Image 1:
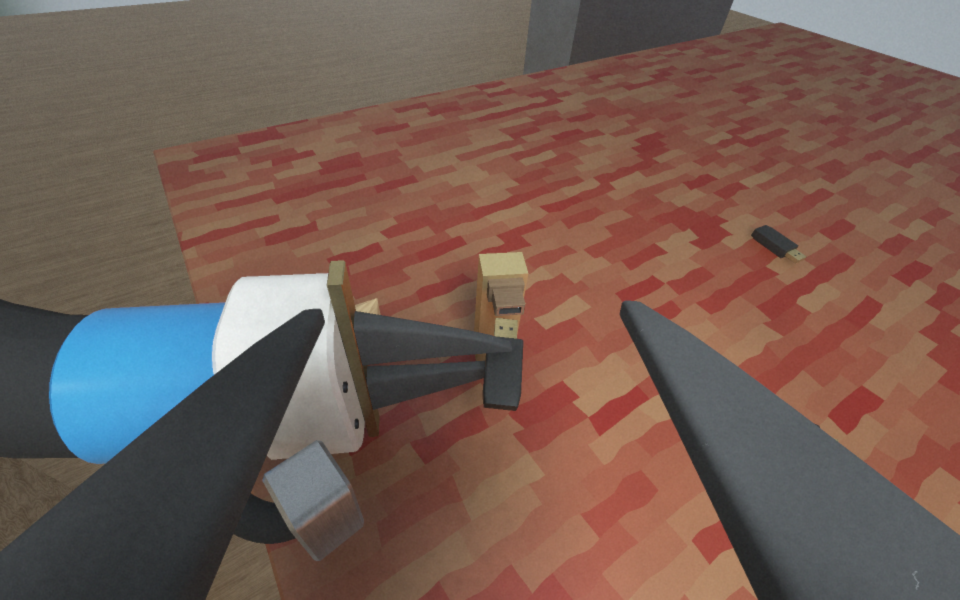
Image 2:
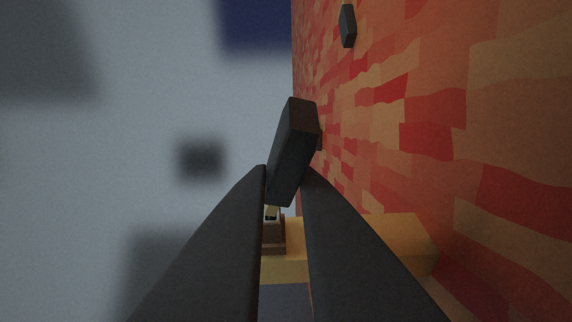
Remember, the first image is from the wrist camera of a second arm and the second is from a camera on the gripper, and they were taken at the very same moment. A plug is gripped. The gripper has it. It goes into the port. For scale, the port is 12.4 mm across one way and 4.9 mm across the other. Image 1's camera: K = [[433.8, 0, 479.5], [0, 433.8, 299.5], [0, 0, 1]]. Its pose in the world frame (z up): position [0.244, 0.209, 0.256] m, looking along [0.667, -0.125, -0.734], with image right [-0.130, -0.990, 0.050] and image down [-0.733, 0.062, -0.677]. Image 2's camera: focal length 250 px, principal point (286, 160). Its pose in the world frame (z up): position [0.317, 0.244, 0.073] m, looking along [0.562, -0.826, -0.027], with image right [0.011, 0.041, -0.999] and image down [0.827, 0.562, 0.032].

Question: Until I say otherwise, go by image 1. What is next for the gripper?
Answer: Swing the plug's rear end 15° right and 12° toward the camera, pivoting on its tip. Shift the plug 3.3 mm right and 0.7 mm away from the camera. Then push it straight in.
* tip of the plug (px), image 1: (506, 320)
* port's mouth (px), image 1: (510, 310)
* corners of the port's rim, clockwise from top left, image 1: (499, 308), (521, 306), (520, 312), (498, 314)
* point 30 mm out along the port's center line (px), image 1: (520, 354)
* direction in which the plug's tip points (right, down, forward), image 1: [0.09, -0.88, 0.47]
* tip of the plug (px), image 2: (270, 204)
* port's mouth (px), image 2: (270, 209)
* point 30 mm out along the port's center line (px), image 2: (267, 153)
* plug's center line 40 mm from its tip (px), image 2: (296, 132)
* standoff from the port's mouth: 6.7 mm
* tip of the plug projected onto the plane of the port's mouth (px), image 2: (271, 215)
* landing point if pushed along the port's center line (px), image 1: (504, 311)
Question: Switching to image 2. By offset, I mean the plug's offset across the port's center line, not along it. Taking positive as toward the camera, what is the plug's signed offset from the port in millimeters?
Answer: +3.3 mm
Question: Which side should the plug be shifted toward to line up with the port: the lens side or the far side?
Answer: the far side
